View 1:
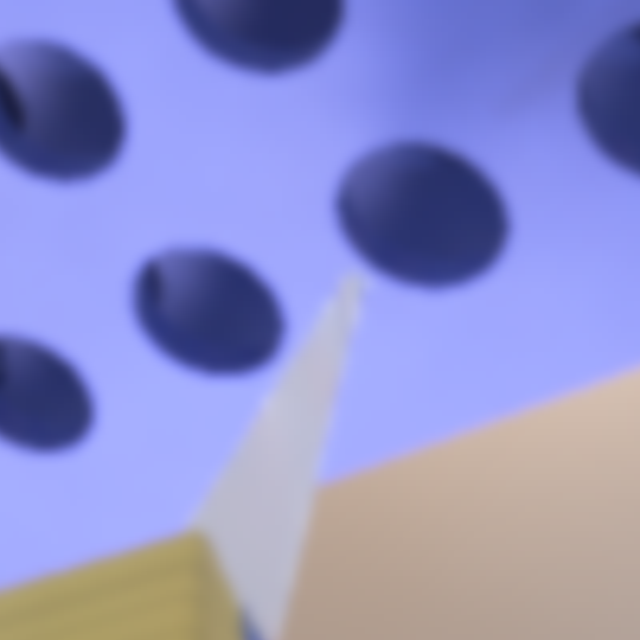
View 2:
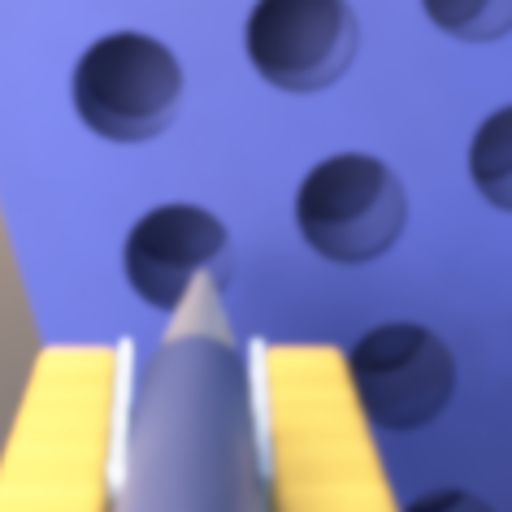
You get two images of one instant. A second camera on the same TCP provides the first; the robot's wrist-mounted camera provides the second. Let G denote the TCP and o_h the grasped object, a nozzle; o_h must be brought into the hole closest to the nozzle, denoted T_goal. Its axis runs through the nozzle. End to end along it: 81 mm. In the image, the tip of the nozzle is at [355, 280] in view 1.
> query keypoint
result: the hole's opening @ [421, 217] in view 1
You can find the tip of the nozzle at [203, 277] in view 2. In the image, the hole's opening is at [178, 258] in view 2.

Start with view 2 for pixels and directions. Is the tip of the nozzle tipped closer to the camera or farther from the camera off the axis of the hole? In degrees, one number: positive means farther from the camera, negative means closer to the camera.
2
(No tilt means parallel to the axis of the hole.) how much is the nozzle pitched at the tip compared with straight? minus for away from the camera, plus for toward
-2°
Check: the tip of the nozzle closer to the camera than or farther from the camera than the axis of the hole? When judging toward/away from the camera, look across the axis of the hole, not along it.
closer
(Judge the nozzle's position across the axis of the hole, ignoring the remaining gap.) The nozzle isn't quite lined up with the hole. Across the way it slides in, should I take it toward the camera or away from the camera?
away
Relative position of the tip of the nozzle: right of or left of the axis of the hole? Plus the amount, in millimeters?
3 mm right
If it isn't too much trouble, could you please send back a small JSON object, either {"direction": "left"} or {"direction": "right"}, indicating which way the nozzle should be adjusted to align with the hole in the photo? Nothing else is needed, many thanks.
{"direction": "left"}
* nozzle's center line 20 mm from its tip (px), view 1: [285, 442]
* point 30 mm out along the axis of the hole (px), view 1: [339, 435]
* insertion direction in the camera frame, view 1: [0.32, -0.50, 0.80]
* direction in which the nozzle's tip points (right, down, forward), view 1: [0.34, -0.53, 0.78]
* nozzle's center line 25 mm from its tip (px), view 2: [199, 339]
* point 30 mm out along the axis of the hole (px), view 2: [174, 331]
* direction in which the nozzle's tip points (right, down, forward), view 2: [0.03, -0.04, 1.00]
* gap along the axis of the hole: 14 mm
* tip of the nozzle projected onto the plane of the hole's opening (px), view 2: [203, 247]
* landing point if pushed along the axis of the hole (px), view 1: [393, 187]
